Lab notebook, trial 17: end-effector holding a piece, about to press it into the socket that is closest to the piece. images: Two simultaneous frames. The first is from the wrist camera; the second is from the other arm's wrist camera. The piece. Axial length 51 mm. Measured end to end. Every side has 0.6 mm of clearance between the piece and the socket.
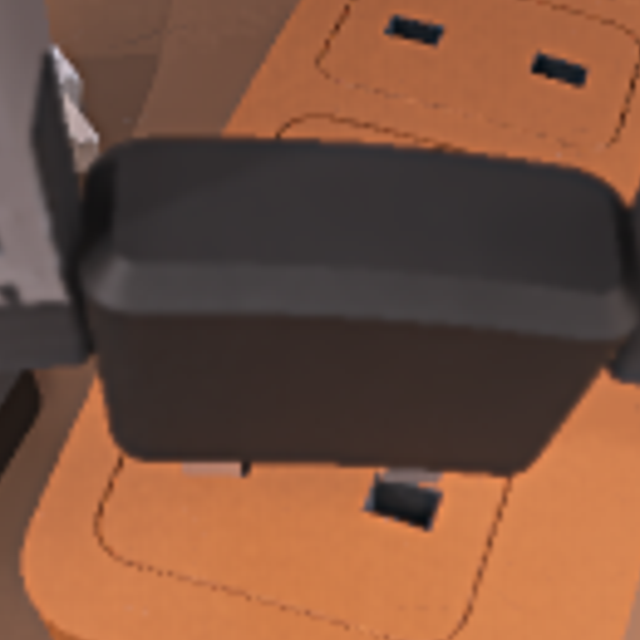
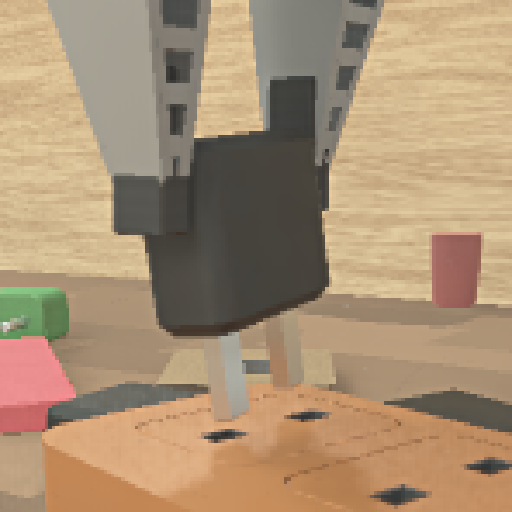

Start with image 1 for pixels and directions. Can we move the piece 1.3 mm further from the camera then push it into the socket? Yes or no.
No. Swing the piece's tail end 4° to the left and 6° further from the camera, pivoting on its bottom. Roll it 18° clockwise, as seen from its tail end. Then make that move, and push it straight in.
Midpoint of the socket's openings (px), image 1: (312, 473)
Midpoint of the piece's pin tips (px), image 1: (311, 463)
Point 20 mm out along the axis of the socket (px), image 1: (317, 381)
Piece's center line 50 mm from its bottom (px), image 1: (370, 212)
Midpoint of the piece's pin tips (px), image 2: (262, 400)
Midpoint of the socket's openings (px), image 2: (267, 425)
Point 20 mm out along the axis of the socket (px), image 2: (266, 324)
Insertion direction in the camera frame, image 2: [0.03, 0.98, 0.21]
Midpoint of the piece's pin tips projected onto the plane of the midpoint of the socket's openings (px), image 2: (262, 423)
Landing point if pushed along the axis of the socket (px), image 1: (310, 483)

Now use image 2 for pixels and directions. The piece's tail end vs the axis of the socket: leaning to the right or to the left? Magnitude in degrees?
Left, 7°

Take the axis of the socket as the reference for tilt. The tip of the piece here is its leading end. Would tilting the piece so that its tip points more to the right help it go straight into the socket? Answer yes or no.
no
